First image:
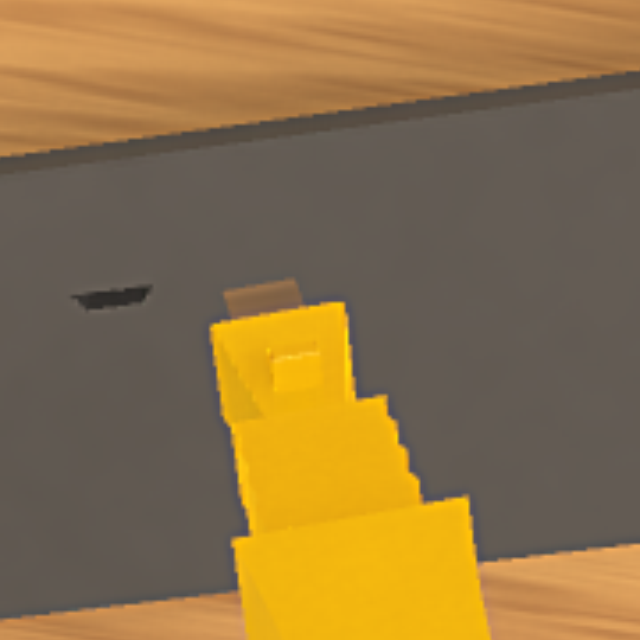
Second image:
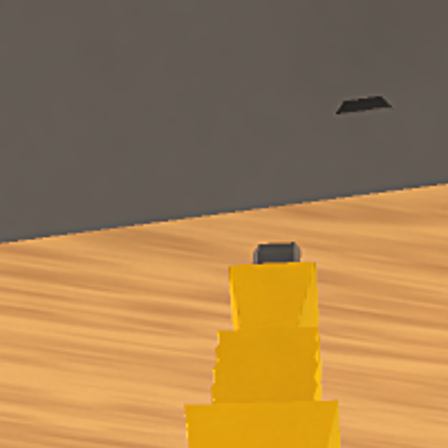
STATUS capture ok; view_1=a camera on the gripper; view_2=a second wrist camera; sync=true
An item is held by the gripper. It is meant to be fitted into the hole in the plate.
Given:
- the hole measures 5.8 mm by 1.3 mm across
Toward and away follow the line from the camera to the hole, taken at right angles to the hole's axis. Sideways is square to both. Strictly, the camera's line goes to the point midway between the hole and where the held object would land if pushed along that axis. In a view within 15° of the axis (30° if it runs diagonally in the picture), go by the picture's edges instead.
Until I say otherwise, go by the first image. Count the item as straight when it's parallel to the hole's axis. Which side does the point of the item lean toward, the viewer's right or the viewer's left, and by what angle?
The viewer's left, 8°
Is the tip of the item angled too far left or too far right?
Too far left
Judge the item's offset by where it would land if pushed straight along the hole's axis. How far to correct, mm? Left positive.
9.7 mm
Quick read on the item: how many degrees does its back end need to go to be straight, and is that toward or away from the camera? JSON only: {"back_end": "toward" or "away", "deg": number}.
{"back_end": "away", "deg": 2}
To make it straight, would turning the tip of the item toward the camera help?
Yes
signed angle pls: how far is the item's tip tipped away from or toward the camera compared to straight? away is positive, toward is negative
+2°
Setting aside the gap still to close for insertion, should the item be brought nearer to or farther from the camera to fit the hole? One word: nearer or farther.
farther
